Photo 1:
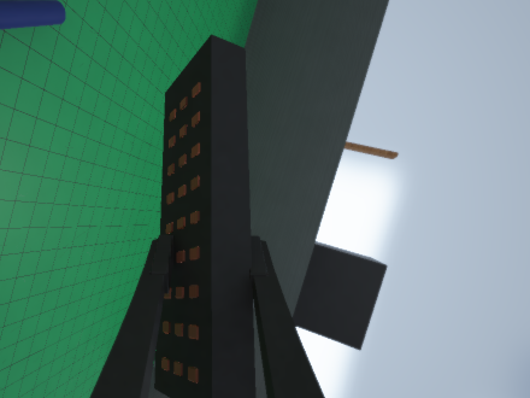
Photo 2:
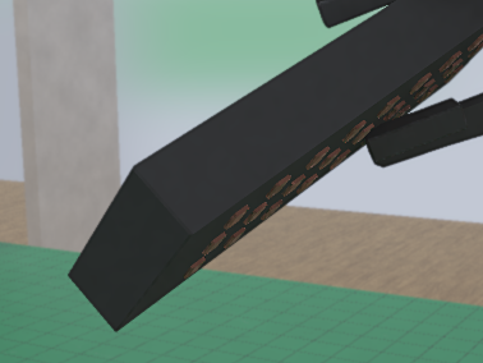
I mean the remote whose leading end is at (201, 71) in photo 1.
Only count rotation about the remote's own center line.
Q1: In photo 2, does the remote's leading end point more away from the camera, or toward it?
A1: toward
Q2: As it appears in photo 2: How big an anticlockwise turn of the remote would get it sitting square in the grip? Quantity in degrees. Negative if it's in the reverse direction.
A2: -30
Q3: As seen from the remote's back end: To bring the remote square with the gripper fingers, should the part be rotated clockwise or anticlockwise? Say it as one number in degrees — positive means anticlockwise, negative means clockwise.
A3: +30
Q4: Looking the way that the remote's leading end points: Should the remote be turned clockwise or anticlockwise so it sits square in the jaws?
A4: anticlockwise
